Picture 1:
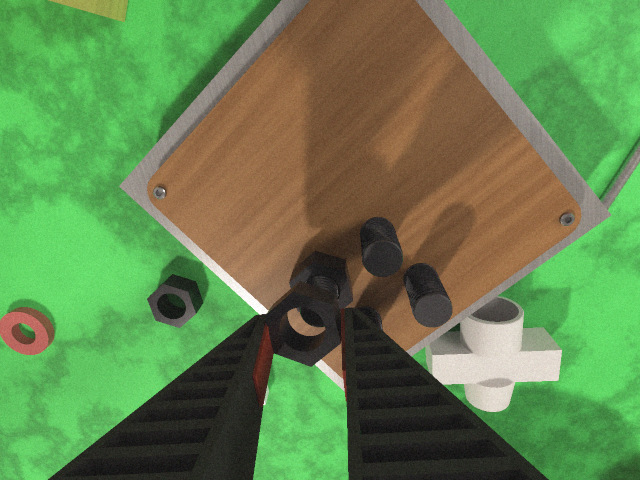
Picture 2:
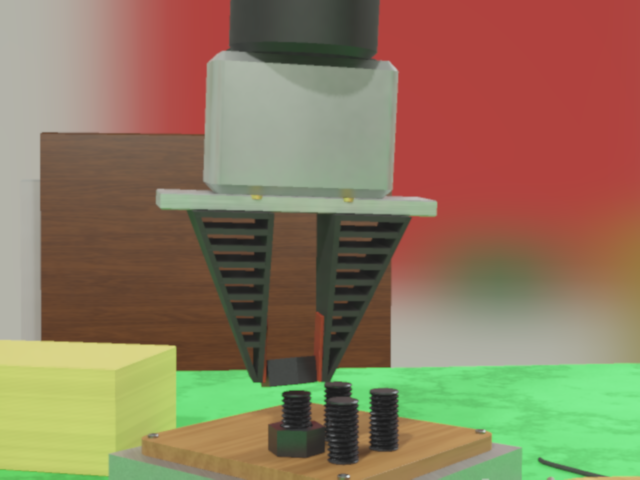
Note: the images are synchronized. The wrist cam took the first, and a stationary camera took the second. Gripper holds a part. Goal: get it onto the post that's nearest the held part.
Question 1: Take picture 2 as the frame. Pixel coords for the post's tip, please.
(296, 392)
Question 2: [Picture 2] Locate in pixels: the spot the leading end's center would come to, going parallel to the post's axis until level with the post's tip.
(289, 392)
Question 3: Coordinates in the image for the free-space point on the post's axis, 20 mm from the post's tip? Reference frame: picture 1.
(313, 351)
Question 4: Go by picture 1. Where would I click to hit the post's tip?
(318, 311)
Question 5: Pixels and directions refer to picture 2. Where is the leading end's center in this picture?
(289, 385)
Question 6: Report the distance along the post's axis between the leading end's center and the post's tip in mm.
3 mm
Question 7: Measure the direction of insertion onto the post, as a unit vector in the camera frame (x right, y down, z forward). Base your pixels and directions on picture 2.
[0.00, 1.00, 0.03]
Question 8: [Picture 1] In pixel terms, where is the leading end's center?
(308, 315)
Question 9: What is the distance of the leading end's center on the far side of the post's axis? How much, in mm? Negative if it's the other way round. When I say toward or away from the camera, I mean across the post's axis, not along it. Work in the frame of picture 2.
0
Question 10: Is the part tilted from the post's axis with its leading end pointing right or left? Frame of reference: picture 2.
right
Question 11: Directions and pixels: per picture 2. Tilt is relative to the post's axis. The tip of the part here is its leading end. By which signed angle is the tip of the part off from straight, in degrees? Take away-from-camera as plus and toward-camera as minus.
-9°
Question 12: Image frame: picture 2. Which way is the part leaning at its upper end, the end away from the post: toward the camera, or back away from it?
Back away from it
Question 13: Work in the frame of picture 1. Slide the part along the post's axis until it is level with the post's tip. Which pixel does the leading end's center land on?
(309, 310)
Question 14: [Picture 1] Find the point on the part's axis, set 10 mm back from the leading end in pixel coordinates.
(302, 329)
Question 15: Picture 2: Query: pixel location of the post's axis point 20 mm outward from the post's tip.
(296, 340)
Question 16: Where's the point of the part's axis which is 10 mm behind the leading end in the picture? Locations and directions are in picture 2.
(286, 358)
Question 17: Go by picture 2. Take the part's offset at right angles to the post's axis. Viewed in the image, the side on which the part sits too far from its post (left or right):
Left
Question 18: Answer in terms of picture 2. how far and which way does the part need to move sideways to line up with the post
3 mm right
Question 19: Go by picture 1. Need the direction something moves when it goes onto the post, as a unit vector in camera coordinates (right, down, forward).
[0.07, -0.34, 0.94]
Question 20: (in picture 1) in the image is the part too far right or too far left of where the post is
too far left
